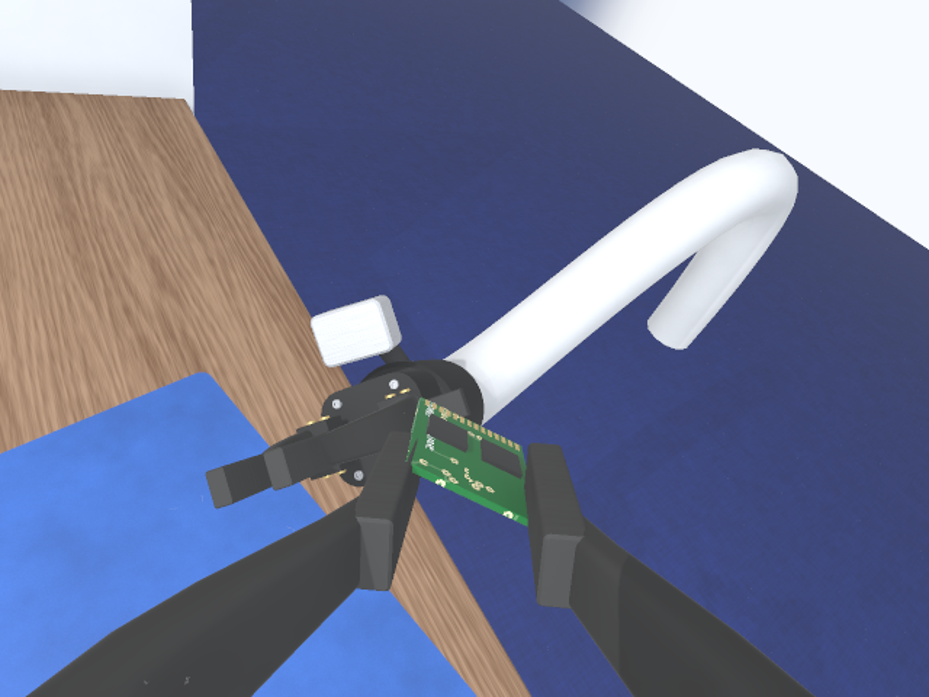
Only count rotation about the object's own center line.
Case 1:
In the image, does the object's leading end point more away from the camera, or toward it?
Away
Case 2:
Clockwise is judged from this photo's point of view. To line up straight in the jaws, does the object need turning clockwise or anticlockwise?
Anticlockwise
